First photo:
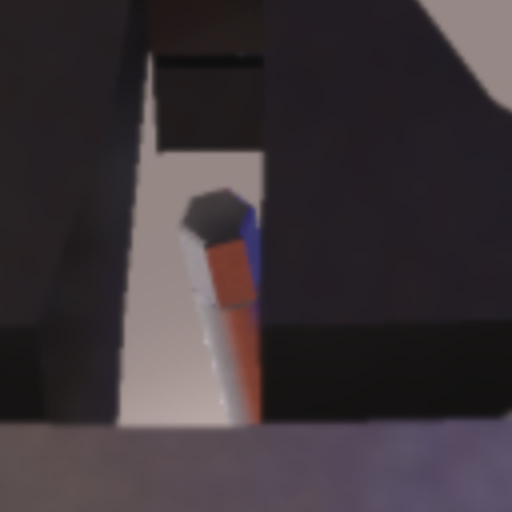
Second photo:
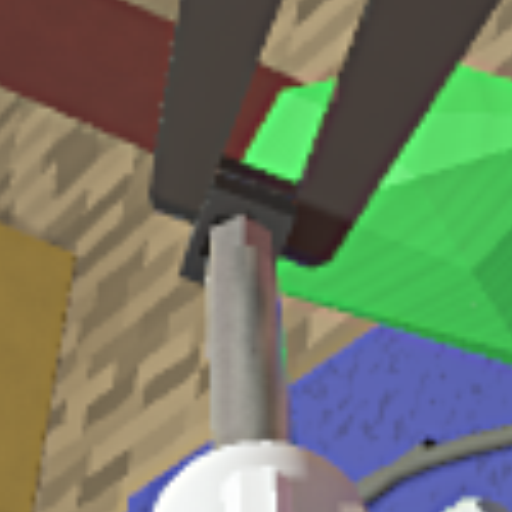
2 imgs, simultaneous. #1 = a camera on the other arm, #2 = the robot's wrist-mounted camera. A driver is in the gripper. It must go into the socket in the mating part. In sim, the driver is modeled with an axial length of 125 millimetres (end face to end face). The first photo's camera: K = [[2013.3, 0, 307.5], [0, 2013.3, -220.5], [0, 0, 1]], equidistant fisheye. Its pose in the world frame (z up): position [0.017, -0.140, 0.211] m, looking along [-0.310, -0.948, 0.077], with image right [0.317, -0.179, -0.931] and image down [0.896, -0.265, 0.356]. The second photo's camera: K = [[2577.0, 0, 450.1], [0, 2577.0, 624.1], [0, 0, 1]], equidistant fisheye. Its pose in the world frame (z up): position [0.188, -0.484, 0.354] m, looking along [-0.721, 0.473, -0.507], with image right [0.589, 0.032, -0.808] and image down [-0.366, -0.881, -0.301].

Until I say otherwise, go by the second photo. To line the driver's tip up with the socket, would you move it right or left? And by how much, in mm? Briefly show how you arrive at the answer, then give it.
Tip at (239, 245), socket at (236, 247)
Gap along the axis ≈ 10.9 mm
Pushed straight in, it lands at (243, 226)
Its miss has a component of 6.9 px right
Scale that way ≈ 9.03 px/mm
Offset = 6.9 / 9.03 = 0.8 mm
Final answer: 0.8 mm left
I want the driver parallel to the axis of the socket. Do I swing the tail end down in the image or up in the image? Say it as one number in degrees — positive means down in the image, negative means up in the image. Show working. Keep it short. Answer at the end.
Tip at (239, 245)
50 mm back along its center line: (253, 437)
If it were straight, that would be at (219, 359)
The difference has a component of 79.6 px down in the image
At about 10.95 px/mm, that's 79.6 / 10.95 = 7.3 mm
Its tail end leans asin(7.3 / 50) = 8° that way, so its tip points up in the image
Final answer: -8
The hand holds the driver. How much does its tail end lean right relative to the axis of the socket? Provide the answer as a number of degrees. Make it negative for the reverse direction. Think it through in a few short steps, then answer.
Tip at (239, 245)
50 mm back along its center line: (253, 437)
If it were straight, that would be at (219, 359)
The difference has a component of 31.4 px right
At about 11.32 px/mm, that's 31.4 / 11.32 = 2.8 mm
Its tail end leans asin(2.8 / 50) = 3° that way, so its tip points left
Final answer: 3
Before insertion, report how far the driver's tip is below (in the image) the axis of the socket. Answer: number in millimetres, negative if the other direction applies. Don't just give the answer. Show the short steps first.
Tip at (239, 245), socket at (236, 247)
Gap along the axis ≈ 10.9 mm
Pushed straight in, it lands at (243, 226)
Its miss has a component of 20.9 px up in the image
Scale that way ≈ 8.84 px/mm
Offset = 20.9 / 8.84 = 2.4 mm
Final answer: -2.4
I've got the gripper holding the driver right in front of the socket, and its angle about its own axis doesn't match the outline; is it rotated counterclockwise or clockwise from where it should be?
It's rotated 17° counterclockwise from where it should be.
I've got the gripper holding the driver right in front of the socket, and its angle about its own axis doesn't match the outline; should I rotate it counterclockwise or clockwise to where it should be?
Rotate it 17° clockwise.
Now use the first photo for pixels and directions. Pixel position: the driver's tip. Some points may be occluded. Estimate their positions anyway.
(215, 215)
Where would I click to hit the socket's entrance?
(213, 110)
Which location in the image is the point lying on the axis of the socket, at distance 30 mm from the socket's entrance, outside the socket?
(223, 330)
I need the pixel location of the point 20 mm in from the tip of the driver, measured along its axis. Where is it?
(243, 336)
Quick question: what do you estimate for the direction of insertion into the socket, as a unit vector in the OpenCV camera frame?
[0.00, -0.83, -0.55]
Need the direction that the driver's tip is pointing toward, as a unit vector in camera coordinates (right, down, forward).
[-0.11, -0.76, -0.64]
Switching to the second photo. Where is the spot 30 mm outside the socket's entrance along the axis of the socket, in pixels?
(225, 307)
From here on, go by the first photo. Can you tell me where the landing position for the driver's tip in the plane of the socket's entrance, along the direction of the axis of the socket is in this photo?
(211, 129)
